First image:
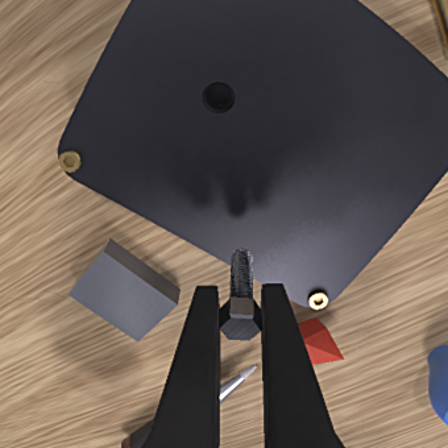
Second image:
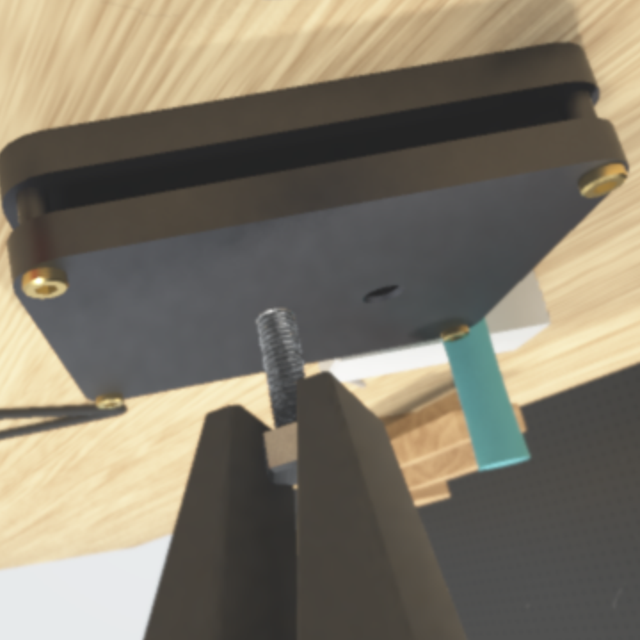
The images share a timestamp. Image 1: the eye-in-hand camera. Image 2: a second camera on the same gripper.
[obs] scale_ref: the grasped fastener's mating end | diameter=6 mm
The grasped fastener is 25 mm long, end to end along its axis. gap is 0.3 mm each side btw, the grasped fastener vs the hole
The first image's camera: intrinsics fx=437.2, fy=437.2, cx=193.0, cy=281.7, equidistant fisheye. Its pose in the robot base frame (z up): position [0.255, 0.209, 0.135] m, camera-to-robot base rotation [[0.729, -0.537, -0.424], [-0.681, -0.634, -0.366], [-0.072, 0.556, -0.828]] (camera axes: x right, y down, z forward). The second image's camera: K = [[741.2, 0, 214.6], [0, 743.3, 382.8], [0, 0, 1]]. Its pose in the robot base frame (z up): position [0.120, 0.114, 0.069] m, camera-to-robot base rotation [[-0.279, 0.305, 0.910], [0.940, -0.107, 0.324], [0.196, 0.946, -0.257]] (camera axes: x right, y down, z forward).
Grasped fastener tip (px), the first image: (242, 256)
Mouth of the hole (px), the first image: (218, 97)
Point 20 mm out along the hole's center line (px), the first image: (216, 113)
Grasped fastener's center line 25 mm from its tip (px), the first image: (240, 328)
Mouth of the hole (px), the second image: (383, 294)
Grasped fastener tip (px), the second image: (275, 317)
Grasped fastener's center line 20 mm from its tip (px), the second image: (296, 438)
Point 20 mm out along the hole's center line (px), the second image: (409, 389)
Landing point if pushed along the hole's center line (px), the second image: (259, 251)
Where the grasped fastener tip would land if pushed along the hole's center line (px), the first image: (241, 236)
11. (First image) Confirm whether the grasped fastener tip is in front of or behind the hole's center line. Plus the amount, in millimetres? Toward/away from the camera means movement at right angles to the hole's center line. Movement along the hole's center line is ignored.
Behind, 40.9 mm
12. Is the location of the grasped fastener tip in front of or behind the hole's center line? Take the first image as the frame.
Behind
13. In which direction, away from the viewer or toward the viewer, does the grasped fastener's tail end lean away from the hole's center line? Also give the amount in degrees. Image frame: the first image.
Away, 11°
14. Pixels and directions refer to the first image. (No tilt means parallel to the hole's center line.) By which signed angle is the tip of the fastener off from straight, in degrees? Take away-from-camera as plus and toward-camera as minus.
-11°
